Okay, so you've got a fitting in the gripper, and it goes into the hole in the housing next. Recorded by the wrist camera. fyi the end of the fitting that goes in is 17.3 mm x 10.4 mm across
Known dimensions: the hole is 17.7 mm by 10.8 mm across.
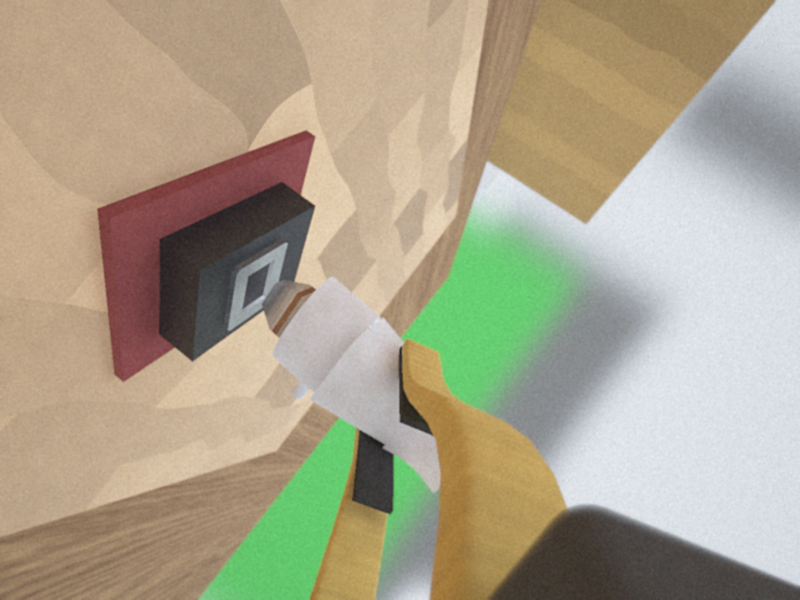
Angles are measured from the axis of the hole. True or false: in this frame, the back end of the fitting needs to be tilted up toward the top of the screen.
True

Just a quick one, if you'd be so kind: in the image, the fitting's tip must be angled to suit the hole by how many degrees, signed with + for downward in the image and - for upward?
+4°

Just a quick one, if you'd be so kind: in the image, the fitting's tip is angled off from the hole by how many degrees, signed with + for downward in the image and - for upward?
-4°

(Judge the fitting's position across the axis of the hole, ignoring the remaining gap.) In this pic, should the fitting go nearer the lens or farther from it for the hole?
Farther

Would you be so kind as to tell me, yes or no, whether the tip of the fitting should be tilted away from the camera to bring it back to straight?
Yes

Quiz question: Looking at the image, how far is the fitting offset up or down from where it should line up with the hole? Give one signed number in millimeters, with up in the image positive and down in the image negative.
+2 mm

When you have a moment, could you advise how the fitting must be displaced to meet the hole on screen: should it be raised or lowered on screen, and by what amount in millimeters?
Lowered, 2 mm

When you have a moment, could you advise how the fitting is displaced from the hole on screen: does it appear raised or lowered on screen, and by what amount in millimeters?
Raised, 2 mm
